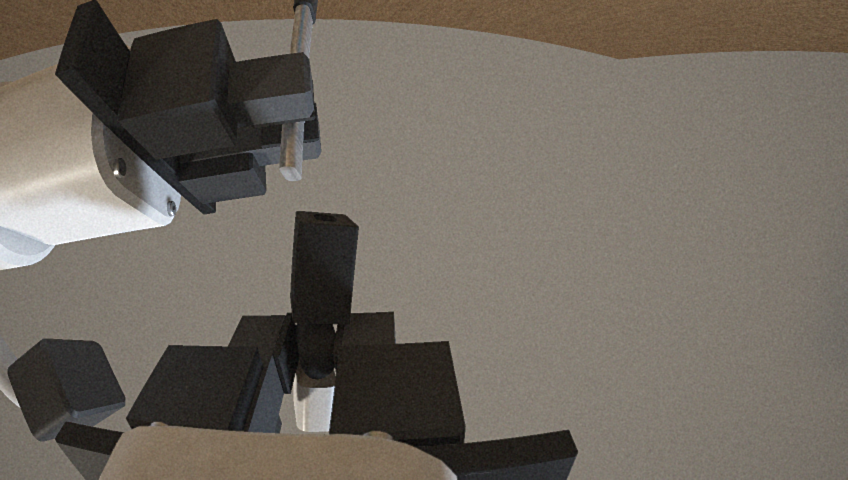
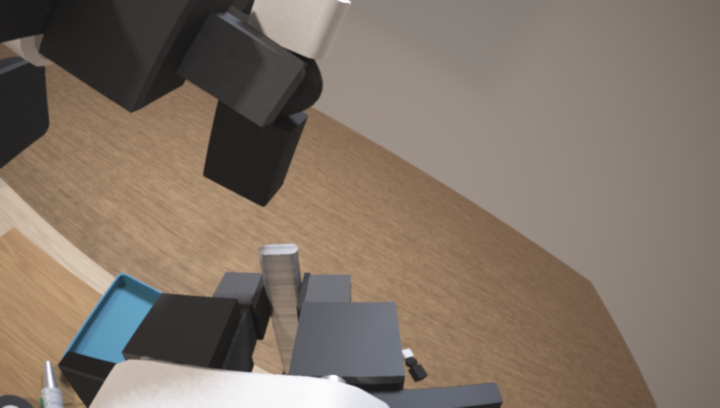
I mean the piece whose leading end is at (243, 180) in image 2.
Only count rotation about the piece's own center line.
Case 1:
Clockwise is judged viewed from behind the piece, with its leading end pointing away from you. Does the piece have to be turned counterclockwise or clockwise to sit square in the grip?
counterclockwise
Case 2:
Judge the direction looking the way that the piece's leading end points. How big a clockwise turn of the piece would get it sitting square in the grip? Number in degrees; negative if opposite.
-15
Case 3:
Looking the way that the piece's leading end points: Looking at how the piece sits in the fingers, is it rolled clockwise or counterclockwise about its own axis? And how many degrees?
15° clockwise
